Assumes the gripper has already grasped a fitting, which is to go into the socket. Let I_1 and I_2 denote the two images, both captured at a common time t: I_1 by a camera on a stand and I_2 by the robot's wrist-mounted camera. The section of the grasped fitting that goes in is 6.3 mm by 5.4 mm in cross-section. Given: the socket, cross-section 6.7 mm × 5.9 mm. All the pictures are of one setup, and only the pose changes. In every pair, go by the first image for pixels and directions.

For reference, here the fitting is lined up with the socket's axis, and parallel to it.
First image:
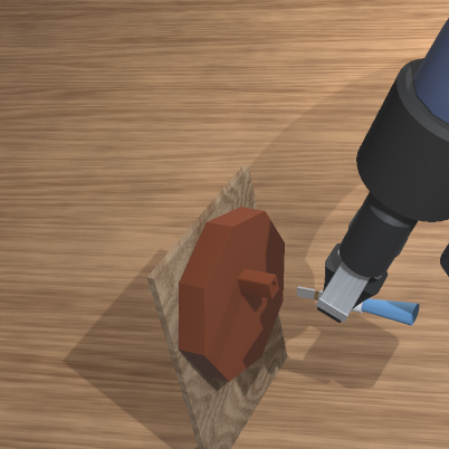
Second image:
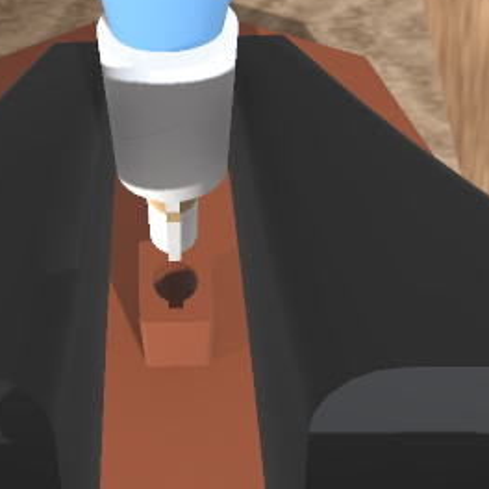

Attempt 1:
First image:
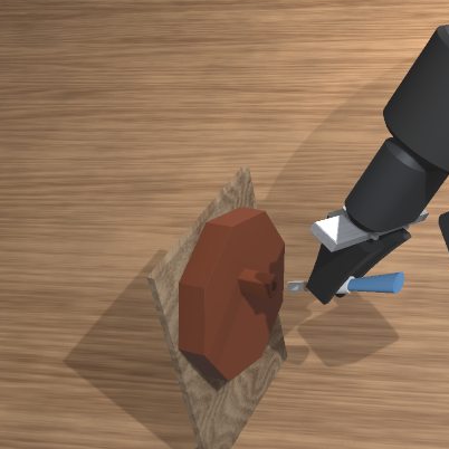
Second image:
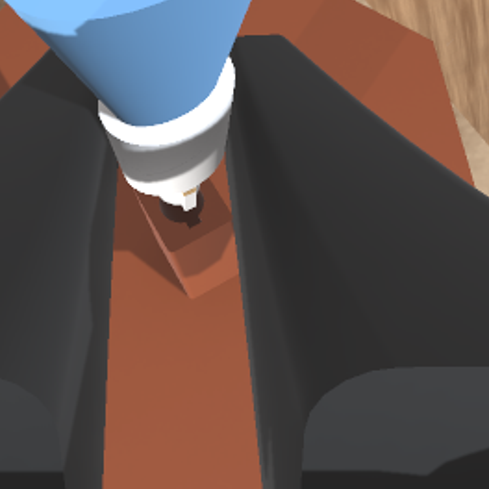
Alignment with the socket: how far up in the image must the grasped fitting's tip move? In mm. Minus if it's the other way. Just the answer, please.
-1.4
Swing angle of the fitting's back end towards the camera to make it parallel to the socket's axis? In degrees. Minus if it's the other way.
-10.6
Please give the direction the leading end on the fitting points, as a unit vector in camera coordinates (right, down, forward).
[-0.87, 0.09, 0.49]
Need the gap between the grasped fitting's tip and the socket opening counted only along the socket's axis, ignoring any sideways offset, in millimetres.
10.1 mm

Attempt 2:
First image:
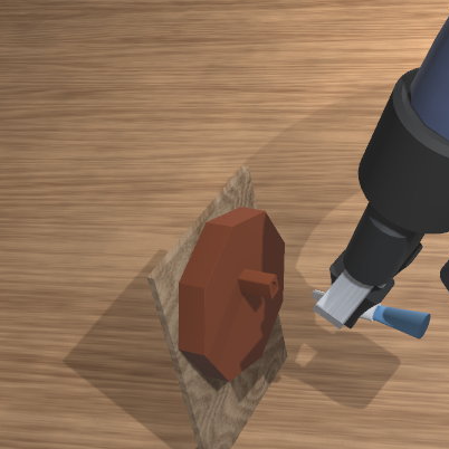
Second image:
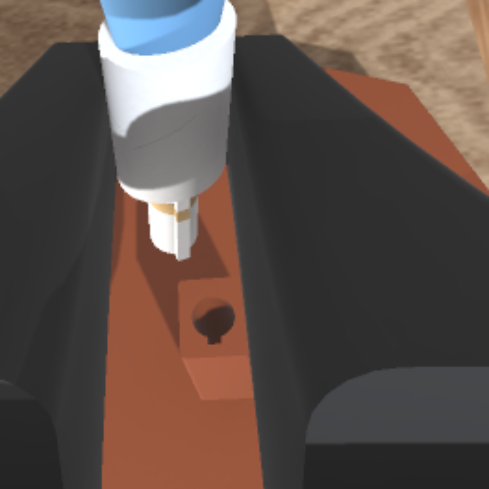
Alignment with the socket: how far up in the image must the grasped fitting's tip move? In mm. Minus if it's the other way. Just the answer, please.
-0.2
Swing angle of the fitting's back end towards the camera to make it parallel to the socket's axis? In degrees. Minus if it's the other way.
-7.1
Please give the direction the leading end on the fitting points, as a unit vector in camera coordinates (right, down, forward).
[-0.86, -0.18, 0.48]
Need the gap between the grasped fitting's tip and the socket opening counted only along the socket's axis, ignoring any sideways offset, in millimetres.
24.3 mm

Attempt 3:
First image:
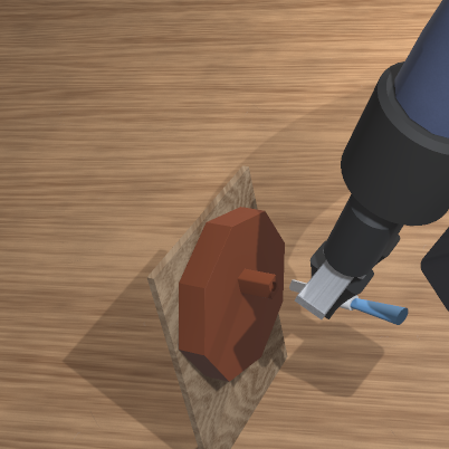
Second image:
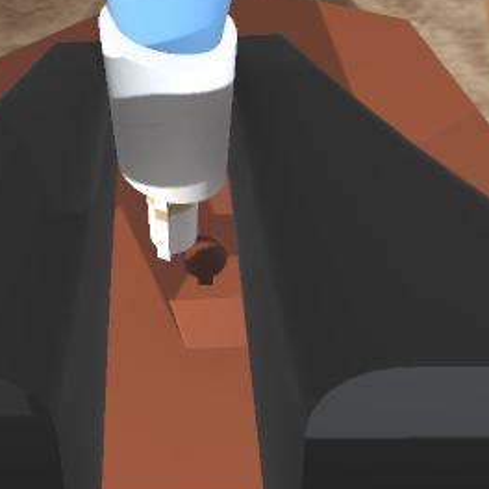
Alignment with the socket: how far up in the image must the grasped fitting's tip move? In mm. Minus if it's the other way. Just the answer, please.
-2.6
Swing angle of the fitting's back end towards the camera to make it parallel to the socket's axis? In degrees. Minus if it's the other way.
-4.2
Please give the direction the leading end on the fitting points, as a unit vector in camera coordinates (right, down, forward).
[-0.88, -0.19, 0.43]
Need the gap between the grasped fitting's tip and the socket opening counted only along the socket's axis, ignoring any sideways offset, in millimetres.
10.2 mm

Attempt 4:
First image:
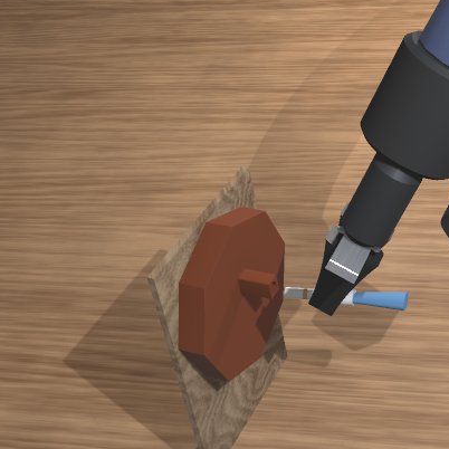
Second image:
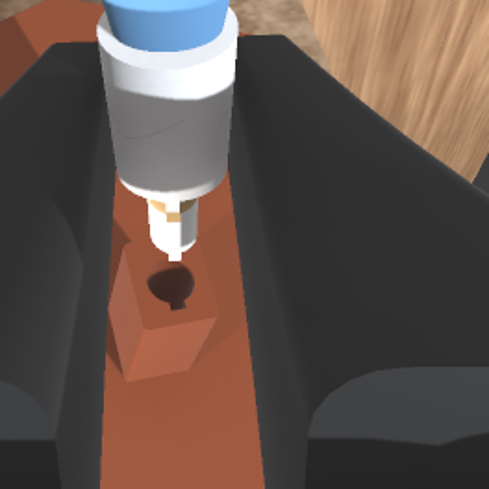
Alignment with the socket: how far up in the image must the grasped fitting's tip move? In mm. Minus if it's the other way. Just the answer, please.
2.1
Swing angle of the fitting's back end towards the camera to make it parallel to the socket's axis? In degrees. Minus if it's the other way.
7.1
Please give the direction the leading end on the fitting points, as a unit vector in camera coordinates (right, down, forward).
[-0.97, -0.04, 0.22]
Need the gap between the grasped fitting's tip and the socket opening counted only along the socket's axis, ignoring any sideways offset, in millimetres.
6.9 mm

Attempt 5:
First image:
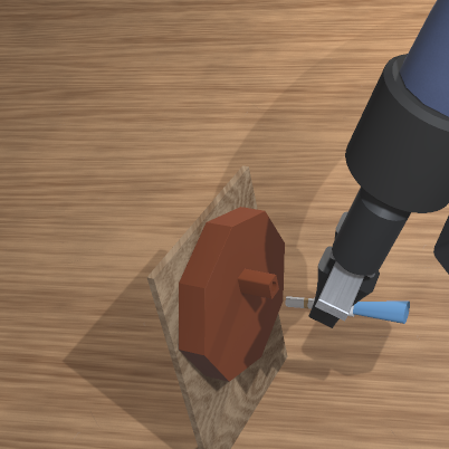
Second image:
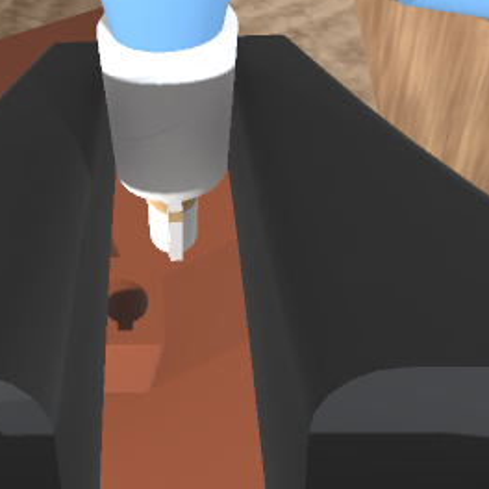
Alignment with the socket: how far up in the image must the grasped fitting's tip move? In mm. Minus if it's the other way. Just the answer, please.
6.7
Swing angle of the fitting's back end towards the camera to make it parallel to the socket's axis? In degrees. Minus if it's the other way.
3.7
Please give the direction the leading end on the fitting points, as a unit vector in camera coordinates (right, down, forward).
[-0.96, -0.04, 0.28]
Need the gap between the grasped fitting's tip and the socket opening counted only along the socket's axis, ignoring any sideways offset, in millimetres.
10.0 mm
